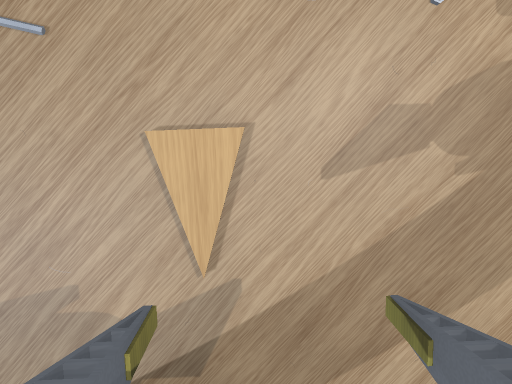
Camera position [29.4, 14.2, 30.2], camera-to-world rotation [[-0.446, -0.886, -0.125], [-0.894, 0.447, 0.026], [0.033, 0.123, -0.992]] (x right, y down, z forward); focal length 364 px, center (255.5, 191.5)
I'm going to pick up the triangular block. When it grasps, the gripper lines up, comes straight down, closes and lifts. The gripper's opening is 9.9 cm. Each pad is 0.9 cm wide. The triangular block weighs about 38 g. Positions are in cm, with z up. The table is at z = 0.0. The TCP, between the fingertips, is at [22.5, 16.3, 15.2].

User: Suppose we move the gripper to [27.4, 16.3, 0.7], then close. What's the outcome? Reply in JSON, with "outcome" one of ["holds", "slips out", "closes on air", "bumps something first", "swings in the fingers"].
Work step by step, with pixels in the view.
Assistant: Open fingertips: [170, 182] and [292, 178]
Their height above the table: 0.7 cm
Way in: a finger hits the triangular block at [167, 178].
Answer: {"outcome": "bumps something first"}

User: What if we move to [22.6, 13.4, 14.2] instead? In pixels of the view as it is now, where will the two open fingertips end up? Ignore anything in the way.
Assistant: [218, 275] and [432, 267]
